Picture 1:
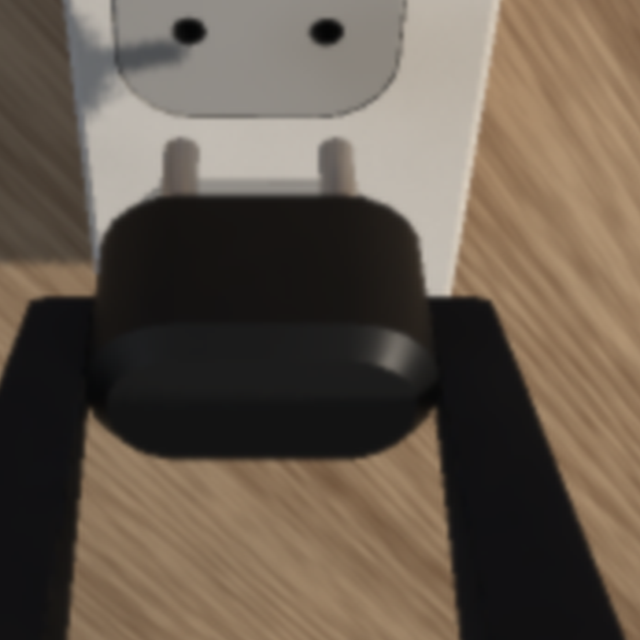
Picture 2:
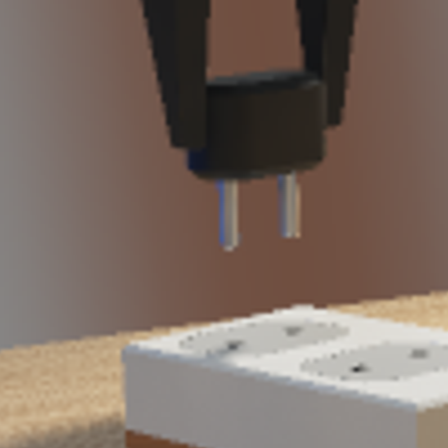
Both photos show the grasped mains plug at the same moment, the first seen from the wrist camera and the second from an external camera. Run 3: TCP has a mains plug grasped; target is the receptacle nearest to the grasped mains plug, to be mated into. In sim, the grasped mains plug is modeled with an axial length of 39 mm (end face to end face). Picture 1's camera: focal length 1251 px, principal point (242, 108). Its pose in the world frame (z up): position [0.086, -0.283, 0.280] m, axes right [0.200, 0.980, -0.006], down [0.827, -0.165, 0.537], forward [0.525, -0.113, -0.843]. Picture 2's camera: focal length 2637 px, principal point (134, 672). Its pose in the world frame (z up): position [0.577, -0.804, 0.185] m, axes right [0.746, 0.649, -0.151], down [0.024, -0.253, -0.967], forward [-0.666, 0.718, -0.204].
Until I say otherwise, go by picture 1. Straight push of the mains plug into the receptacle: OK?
Yes. It's lined up and straight, so slide it straight in.
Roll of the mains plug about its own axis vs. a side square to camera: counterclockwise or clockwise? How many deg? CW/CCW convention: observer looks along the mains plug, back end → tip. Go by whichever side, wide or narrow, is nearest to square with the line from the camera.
Clockwise, 1.0°
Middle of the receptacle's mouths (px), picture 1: (257, 31)
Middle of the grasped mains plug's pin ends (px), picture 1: (258, 147)
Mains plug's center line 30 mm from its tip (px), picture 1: (261, 341)
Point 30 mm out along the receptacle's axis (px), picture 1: (258, 184)
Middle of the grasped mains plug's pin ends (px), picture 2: (259, 241)
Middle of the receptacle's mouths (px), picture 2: (264, 337)
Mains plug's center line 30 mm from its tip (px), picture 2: (255, 115)
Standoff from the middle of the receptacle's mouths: 23.6 mm
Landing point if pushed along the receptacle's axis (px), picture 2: (264, 337)
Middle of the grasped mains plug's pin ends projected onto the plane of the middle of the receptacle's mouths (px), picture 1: (257, 30)
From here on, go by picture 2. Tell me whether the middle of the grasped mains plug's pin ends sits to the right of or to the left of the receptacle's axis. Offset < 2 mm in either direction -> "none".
none
